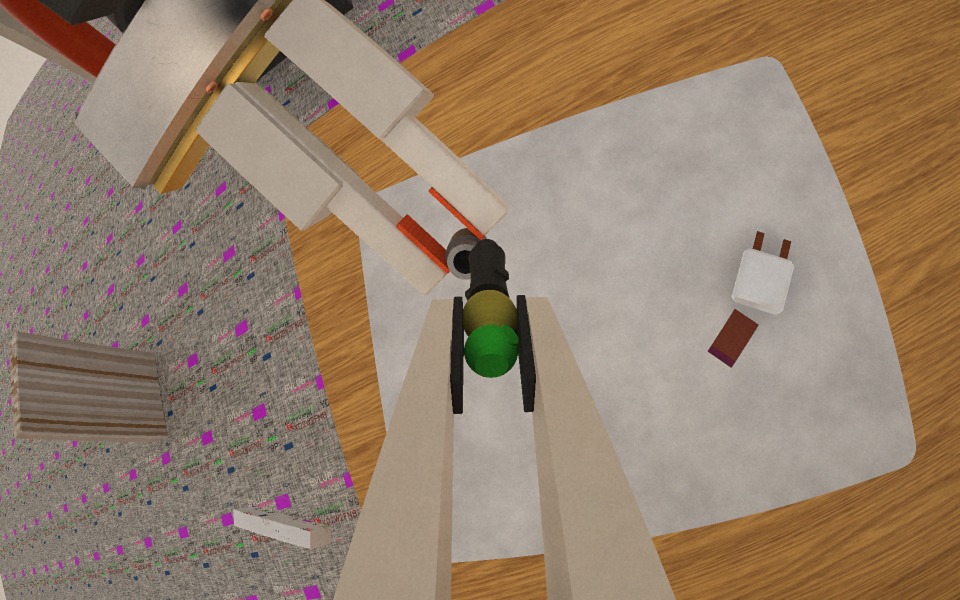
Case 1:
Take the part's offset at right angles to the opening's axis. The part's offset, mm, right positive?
7.4 mm

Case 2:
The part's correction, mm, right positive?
-7.4 mm

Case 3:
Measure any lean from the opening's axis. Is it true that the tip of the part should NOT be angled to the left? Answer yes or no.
yes

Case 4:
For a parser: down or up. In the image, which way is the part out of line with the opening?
up

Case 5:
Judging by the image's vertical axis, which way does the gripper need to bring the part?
Down

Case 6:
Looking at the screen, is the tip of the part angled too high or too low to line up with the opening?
Too high
